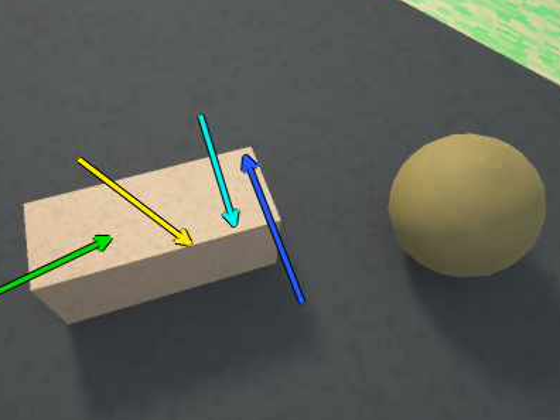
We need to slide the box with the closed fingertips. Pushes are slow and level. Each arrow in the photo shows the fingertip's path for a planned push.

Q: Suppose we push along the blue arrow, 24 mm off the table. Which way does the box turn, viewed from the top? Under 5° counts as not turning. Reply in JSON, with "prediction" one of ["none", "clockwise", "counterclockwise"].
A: {"prediction": "counterclockwise"}

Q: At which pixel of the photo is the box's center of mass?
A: (159, 235)

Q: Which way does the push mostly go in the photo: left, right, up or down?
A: up

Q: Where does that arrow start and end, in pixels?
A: From (301, 301) to (245, 157)
